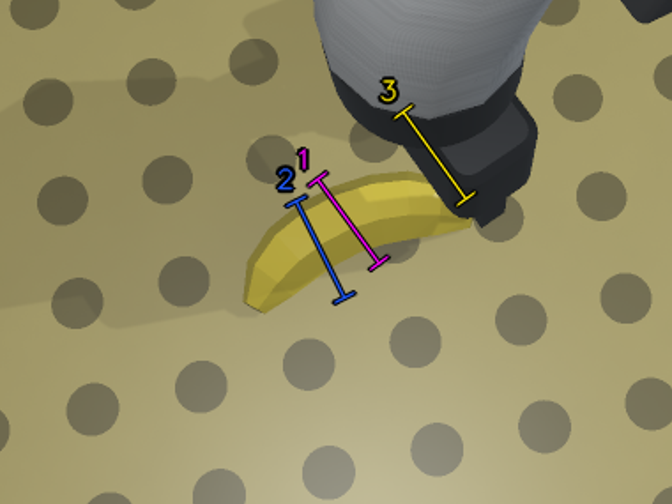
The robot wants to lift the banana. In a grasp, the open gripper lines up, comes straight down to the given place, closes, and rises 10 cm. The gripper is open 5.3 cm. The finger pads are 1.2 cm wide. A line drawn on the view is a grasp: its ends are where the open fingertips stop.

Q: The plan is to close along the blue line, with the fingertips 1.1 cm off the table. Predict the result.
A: It's held firmly, and lifts cleanly.
